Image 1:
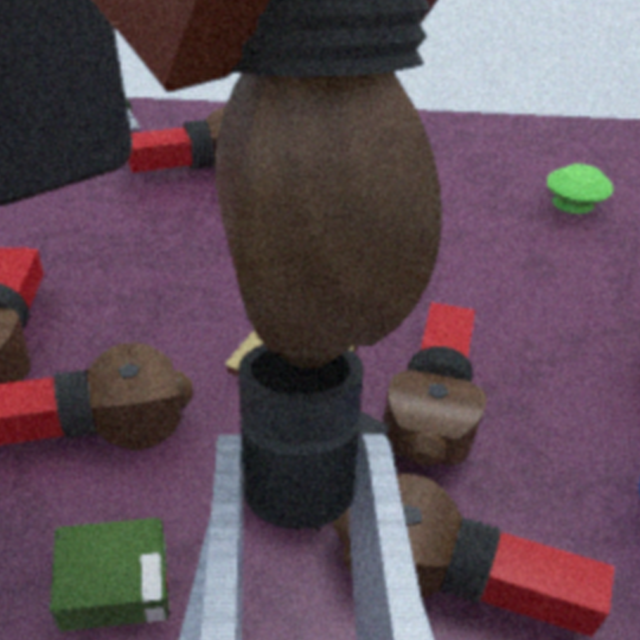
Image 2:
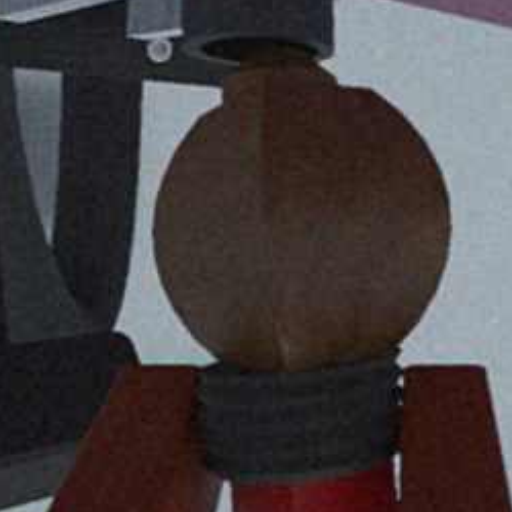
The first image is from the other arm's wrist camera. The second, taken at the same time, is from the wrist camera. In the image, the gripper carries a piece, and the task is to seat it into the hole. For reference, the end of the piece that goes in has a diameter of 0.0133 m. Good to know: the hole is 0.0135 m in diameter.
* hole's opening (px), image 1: (300, 367)
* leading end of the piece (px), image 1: (309, 358)
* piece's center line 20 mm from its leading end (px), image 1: (312, 206)
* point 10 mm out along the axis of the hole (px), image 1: (301, 299)
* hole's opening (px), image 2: (260, 51)
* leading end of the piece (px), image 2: (278, 53)
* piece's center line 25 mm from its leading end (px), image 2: (294, 270)
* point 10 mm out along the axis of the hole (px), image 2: (262, 138)
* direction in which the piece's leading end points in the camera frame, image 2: [-0.08, -1.00, 0.03]
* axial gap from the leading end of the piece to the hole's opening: 0.4 mm
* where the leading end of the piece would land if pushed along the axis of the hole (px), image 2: (277, 50)
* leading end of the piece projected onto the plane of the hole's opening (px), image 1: (309, 360)
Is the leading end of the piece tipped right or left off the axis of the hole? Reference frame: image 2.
left
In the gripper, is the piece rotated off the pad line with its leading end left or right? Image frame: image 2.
left
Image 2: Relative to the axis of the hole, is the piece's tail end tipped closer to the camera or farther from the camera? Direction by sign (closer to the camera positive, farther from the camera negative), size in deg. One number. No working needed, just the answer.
4.0
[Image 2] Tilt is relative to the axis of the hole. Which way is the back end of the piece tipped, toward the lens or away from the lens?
Toward the lens
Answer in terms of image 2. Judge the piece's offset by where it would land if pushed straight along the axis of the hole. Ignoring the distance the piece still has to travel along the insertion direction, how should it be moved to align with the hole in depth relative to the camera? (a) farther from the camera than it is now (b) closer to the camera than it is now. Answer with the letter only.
a
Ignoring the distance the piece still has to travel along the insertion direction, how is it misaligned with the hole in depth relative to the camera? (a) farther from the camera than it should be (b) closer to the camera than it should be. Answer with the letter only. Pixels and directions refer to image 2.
b
